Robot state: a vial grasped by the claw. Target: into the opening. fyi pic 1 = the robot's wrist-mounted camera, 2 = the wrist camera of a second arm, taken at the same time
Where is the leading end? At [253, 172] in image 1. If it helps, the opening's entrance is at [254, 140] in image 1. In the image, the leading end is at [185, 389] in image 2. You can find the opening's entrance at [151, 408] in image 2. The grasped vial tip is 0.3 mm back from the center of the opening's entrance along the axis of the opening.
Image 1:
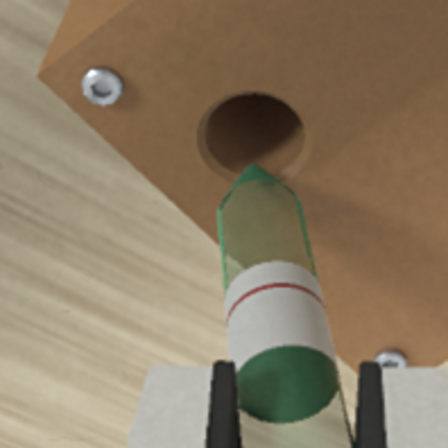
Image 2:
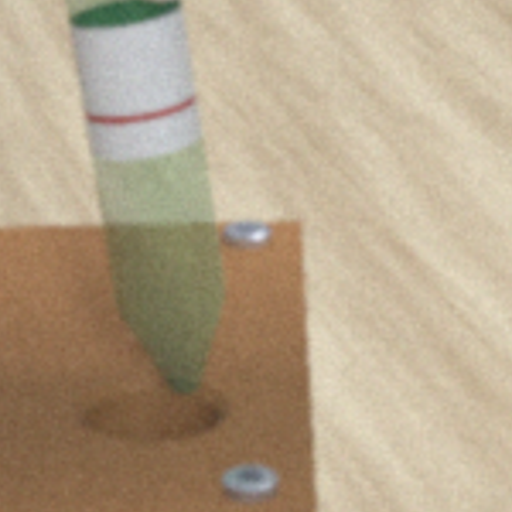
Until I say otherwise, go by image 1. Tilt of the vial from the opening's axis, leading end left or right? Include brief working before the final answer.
Leading end at [253, 172]
30 mm back along its center line: [279, 343]
If it were straight, that would be at [239, 353]
The difference has a component of 39.1 px right
At about 10.34 px/mm, that's 39.1 / 10.34 = 3.8 mm
Its tail end leans asin(3.8 / 30) = 7° that way, so its leading end points left
So: left
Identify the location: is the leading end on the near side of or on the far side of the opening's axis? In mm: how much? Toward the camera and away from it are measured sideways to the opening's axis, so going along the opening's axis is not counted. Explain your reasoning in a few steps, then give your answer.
Image 1: leading end at [253, 172], opening at [254, 140]
Image 2: leading end at [185, 389], opening at [151, 408]
Let g be the gap along the axis, d the offset away from image 1's camera, and s the offset to the right in image 1
s ≈ 0.2 mm
In image 1 it looks 4.0 mm out along the axis: 0.56 g + 0.83 d = 4.0
In image 2 it looks 1.7 mm out along the axis: 0.91 g + 0.29 d + 0.3 s = 1.7
Solving: g = 0.3 mm, d = 4.6 mm
So: far side, 4.6 mm
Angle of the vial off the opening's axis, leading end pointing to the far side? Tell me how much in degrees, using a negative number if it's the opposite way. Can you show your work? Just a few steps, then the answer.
Leading end at [253, 172]
30 mm back along its center line: [279, 343]
If it were straight, that would be at [239, 353]
The difference has a component of 11.0 px to the near side
At about 7.36 px/mm, that's 11.0 / 7.36 = 1.5 mm
Its tail end leans asin(1.5 / 30) = 3° that way, so its leading end points to the far side
So: 3
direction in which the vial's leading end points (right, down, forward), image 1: [-0.13, -0.52, 0.85]
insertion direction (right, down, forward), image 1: [0.00, -0.55, 0.83]
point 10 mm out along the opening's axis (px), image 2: [148, 306]
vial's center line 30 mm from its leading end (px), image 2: [135, 72]
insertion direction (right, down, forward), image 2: [0.08, 0.92, 0.39]
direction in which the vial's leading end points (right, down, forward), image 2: [0.19, 0.93, 0.32]
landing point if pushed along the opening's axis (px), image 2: [185, 392]
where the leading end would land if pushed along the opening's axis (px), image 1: [253, 171]
